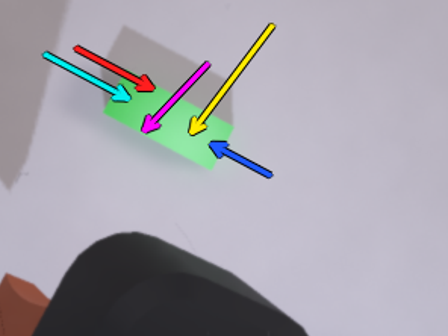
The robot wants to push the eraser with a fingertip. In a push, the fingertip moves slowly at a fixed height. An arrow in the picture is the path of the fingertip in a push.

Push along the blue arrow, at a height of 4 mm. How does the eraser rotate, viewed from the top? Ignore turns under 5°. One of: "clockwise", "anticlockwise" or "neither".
neither
